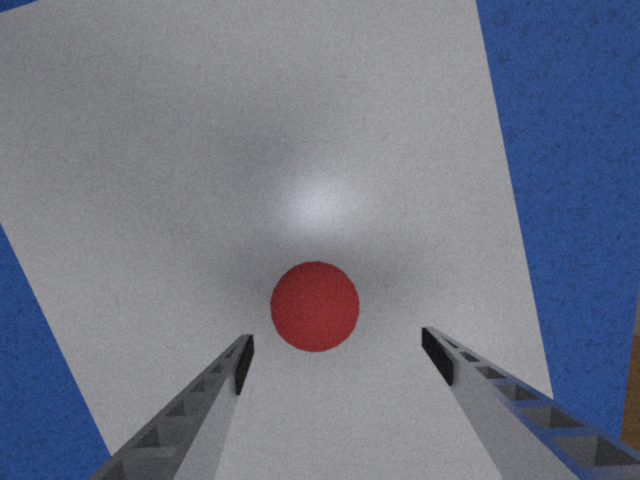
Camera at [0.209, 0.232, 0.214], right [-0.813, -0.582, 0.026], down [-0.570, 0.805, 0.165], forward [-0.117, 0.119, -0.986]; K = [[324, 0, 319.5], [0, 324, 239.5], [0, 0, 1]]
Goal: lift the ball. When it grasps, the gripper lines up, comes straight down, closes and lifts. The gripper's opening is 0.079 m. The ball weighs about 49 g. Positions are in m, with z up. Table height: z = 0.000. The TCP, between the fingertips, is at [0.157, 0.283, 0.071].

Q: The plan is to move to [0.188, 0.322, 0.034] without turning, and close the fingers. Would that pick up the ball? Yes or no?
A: No

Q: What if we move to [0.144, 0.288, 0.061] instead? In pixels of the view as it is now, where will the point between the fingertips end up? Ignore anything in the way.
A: [351, 351]

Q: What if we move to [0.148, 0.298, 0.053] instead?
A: [333, 354]
